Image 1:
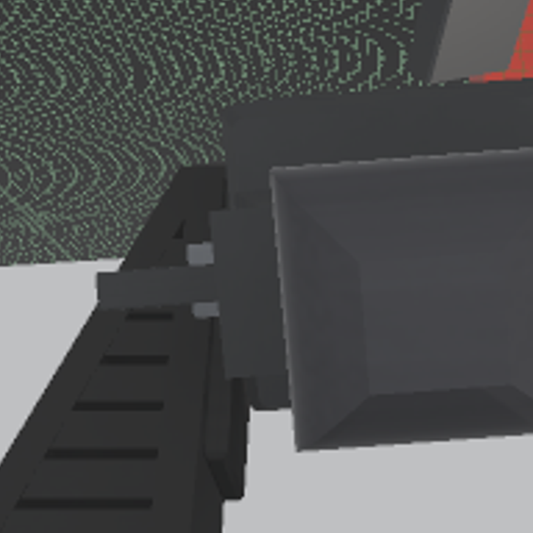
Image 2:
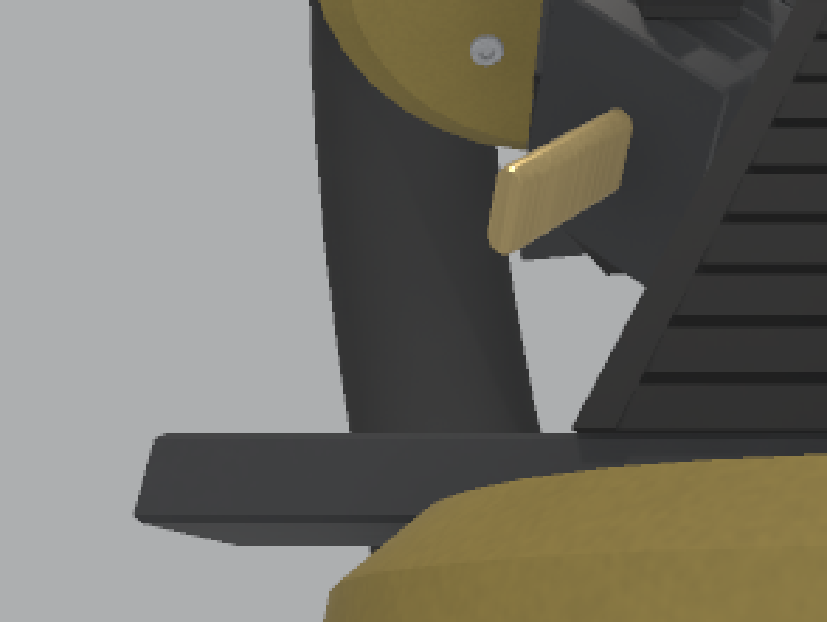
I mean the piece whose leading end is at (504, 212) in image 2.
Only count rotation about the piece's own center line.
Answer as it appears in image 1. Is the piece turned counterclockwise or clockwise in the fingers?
Counterclockwise

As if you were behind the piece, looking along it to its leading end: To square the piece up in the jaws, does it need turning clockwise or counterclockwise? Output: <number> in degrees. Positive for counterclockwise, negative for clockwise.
-4

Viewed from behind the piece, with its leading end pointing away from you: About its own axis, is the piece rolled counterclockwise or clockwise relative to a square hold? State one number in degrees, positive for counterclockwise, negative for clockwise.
4

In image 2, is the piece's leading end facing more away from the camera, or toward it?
Toward
